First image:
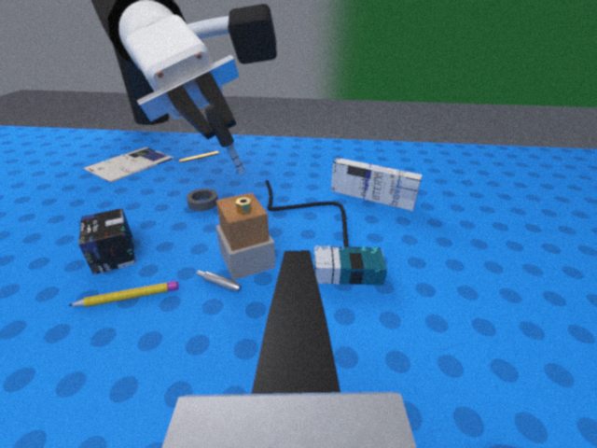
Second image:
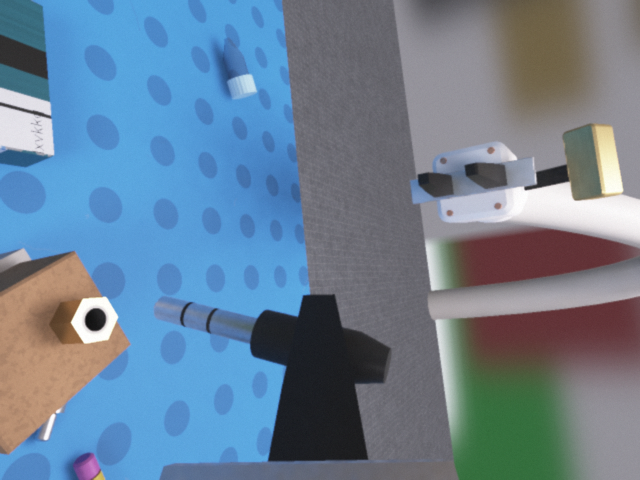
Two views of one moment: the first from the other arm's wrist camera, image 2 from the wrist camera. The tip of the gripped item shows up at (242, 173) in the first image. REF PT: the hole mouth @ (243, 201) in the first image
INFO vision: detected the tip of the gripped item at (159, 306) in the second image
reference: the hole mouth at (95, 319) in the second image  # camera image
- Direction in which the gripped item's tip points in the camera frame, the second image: [-0.94, -0.16, 0.32]
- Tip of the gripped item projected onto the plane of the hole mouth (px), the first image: (245, 200)
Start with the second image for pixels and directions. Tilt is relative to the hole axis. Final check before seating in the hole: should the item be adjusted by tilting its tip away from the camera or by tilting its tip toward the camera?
It should be adjusted by tilting its tip 10° away from the camera.
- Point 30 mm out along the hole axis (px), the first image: (240, 170)
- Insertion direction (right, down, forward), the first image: [-0.01, 0.82, 0.57]
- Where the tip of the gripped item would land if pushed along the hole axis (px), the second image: (93, 313)
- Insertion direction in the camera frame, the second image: [-0.88, 0.15, 0.46]
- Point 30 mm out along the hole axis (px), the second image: (169, 312)
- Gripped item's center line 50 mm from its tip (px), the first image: (216, 120)
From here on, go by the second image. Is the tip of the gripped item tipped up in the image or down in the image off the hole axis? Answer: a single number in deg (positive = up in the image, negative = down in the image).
17
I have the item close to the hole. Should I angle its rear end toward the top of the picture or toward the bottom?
Top
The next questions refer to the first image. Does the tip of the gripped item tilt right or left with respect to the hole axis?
Right
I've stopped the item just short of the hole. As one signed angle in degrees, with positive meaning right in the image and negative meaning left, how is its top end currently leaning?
-19°
